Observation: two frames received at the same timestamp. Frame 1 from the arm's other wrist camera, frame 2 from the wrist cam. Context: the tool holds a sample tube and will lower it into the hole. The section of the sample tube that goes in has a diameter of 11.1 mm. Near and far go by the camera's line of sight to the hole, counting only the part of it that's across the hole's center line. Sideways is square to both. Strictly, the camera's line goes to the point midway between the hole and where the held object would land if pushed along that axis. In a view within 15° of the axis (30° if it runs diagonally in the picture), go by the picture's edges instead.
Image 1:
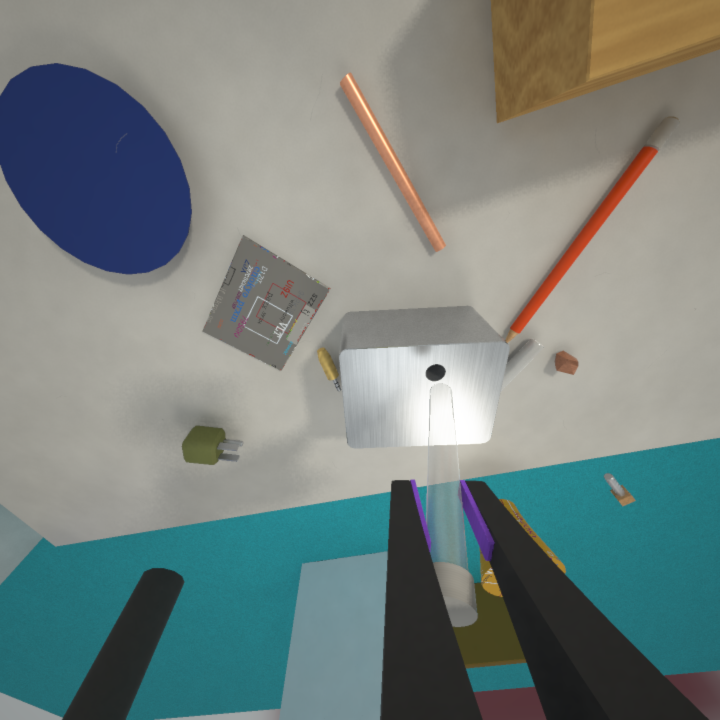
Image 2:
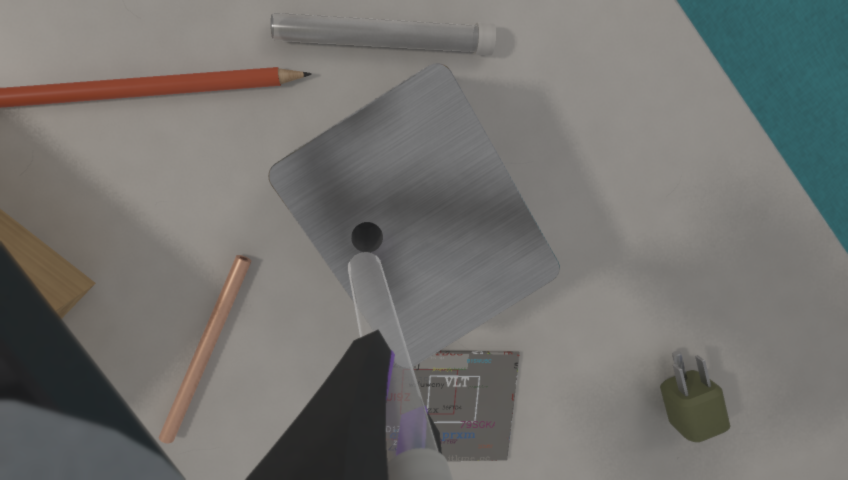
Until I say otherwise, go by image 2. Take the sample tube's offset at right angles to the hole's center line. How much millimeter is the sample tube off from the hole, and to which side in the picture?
1.6 mm to the left

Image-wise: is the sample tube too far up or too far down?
Too far down

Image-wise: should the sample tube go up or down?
Up

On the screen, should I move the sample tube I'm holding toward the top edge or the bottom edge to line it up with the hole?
top

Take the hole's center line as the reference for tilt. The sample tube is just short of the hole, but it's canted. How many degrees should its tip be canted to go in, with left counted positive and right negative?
-5°

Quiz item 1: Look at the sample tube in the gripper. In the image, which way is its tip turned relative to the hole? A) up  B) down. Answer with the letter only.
A
